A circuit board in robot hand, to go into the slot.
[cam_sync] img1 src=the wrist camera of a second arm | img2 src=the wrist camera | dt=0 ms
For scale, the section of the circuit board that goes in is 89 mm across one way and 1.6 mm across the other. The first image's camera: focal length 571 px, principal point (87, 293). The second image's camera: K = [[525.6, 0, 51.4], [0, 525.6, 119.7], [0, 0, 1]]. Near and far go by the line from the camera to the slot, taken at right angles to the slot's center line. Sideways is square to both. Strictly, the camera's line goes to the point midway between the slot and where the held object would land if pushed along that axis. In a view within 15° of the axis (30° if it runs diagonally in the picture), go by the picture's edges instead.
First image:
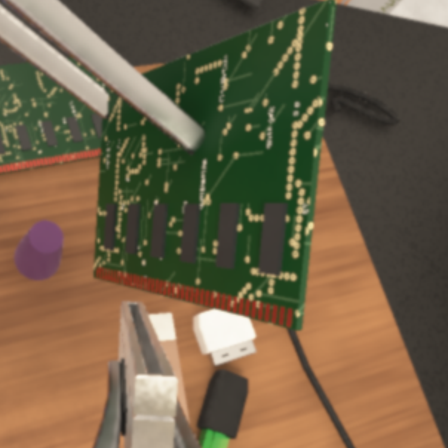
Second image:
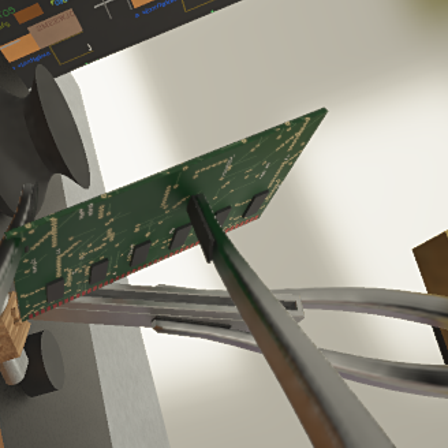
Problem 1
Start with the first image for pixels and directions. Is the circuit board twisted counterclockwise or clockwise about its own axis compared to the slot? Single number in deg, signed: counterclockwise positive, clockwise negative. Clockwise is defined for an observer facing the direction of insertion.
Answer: 27
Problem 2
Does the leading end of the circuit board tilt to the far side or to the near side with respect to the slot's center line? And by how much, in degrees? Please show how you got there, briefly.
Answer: Leading end at (170, 297)
50 mm back along its center line: (184, 99)
If it were straight, that would be at (182, 99)
The difference has a component of 0.0 px to the near side
At about 0.87 px/mm, that's 0.0 / 0.87 = 0.0 mm
Its back end leans asin(0.0 / 50) = 0° that way
=> 0 degrees
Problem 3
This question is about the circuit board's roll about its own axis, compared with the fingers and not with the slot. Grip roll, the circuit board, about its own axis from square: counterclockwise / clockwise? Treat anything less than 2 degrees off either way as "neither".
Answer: counterclockwise
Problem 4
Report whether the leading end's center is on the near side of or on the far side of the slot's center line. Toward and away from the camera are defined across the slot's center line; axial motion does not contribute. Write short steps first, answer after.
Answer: The first image: leading end at (170, 297), slot at (140, 327)
The second image: leading end at (146, 265), slot at (157, 296)
Let g be the gap along the axis, d the offset away from the first image's camera, and s the offset to the right in the first image
s ≈ 7.1 mm
In the first image it looks 8.3 mm out along the axis: 0.98 g + 0.18 d = 8.3
In the second image it looks -7.2 mm across the axis (right is positive): -0.94 d - 0.33 s = -7.2
Solving: g = 7.5 mm, d = 5.2 mm
=> far side
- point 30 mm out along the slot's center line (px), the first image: (147, 208)
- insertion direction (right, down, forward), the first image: [-0.05, 0.99, 0.13]
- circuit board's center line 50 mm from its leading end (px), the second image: (171, 189)
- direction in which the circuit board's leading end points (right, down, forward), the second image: [0.01, 0.61, 0.79]
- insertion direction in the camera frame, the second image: [0.02, 0.60, 0.80]
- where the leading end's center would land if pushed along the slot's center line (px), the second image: (143, 273)
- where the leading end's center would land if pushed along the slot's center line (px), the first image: (168, 325)
